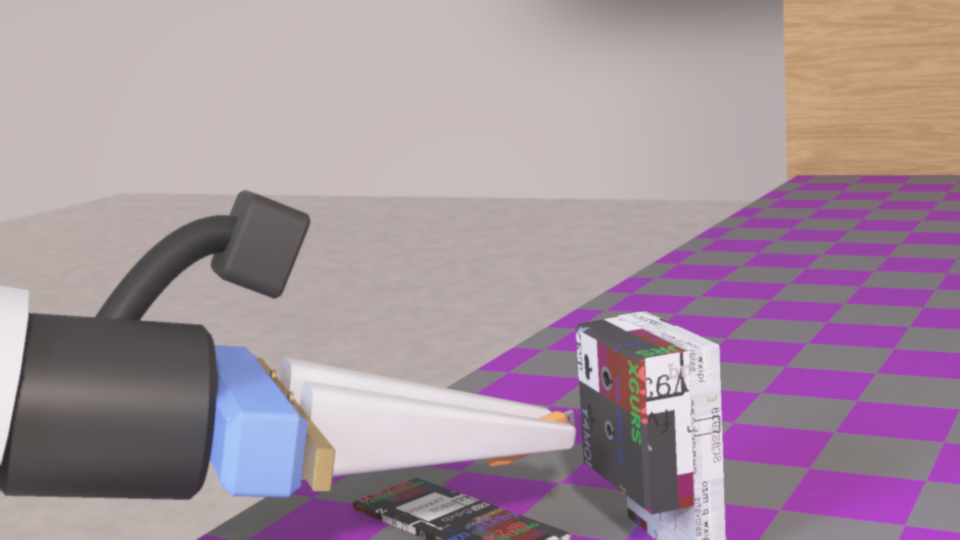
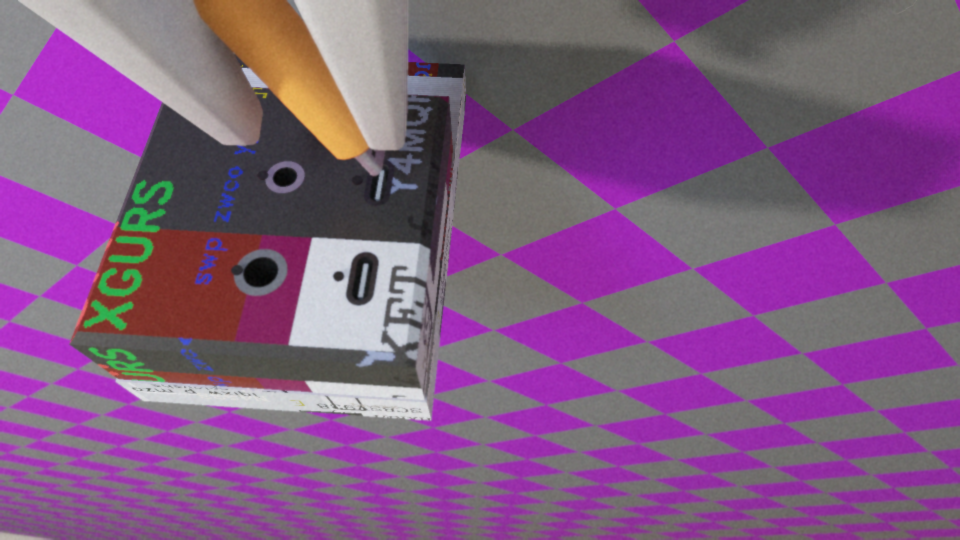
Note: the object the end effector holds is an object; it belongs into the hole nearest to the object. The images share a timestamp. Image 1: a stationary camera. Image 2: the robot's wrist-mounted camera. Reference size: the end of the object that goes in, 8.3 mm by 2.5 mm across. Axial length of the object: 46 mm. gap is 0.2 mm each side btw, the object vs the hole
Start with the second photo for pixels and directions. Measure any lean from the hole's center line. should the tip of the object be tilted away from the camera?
yes

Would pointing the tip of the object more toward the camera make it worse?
Yes

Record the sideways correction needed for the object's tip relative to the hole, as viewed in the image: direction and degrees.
Left, 23°

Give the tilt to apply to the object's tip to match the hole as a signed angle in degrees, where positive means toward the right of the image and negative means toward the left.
-23°

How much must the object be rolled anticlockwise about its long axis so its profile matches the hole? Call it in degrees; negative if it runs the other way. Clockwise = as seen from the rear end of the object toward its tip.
-1

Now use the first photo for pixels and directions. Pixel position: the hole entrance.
[589, 416]

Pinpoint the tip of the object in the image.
[572, 419]

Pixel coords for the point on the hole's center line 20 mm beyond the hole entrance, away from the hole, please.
[543, 425]

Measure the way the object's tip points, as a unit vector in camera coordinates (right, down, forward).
[0.72, -0.21, 0.66]

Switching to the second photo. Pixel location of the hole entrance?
[379, 182]

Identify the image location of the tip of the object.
[379, 158]

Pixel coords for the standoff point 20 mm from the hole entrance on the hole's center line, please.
[362, 110]

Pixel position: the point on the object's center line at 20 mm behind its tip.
[311, 82]

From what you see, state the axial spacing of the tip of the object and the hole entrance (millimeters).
7.2

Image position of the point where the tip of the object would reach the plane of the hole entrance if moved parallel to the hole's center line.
[384, 181]

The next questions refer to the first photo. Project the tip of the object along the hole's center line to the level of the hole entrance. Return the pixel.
[588, 416]
